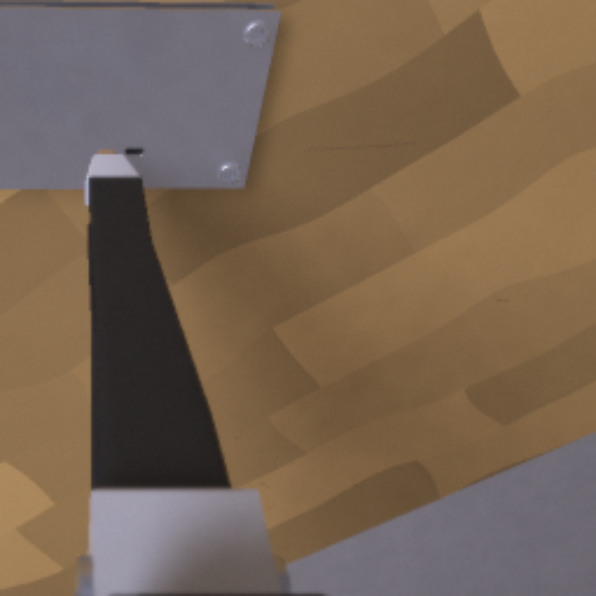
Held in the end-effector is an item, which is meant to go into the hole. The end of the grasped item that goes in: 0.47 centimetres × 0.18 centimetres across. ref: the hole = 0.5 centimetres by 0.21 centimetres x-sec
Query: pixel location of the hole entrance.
(134, 152)
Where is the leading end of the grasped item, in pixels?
(106, 152)
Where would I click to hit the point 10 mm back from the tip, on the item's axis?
(110, 172)
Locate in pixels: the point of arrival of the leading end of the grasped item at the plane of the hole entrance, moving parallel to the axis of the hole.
(101, 133)
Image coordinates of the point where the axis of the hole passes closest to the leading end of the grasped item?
(141, 172)
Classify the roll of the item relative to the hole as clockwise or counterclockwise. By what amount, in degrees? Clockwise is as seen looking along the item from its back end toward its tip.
Can't tell exactly from this view: probably between 9 degrees clockwise and 28 degrees counterclockwise. I'd look again from closer, or from another side.
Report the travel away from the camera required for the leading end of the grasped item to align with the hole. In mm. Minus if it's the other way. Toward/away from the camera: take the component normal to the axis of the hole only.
+8.6
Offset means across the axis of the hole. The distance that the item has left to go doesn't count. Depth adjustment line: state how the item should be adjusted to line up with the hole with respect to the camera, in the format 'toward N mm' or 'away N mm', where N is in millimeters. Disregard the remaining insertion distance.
away 8.6 mm
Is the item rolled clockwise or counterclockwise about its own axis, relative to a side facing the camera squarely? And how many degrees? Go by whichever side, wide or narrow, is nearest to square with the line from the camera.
Can't tell exactly from this view: somewhere between 38 degrees clockwise and 1 degree clockwise. A closer look or another angle would help.
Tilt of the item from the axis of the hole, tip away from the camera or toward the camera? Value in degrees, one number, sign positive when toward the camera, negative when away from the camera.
-3
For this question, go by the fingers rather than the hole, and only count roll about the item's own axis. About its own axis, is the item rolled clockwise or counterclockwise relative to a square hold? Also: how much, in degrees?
Hard to tell from this view: somewhere between 19 degrees clockwise and 19 degrees counterclockwise. A closer look or another angle would help.
